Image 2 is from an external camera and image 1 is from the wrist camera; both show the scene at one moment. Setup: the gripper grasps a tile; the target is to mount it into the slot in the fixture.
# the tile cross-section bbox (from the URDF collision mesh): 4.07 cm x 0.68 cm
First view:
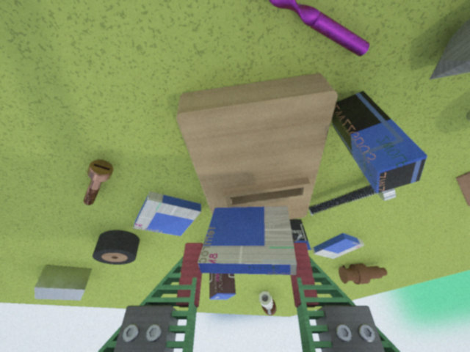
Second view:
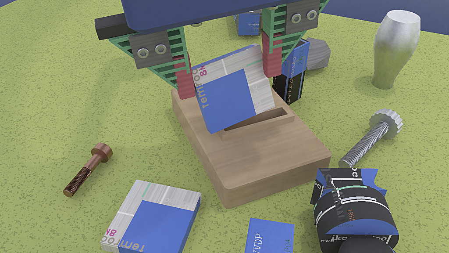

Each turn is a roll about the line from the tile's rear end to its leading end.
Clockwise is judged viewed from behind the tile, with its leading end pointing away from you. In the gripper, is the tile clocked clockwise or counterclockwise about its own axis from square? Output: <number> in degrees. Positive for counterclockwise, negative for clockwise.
6
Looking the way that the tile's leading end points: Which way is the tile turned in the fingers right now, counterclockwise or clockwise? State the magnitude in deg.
6 degrees counterclockwise
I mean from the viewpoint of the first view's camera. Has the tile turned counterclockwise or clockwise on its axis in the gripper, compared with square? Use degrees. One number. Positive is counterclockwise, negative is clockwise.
6
